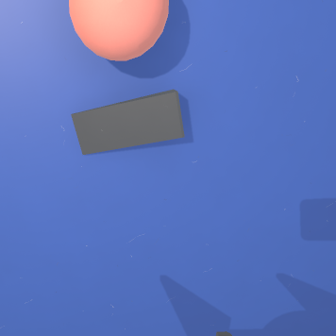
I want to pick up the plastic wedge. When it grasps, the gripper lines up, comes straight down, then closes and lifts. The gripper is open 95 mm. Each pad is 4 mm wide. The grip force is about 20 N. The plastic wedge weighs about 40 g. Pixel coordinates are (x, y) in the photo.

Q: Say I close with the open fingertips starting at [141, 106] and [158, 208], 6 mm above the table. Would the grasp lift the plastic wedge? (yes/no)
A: no
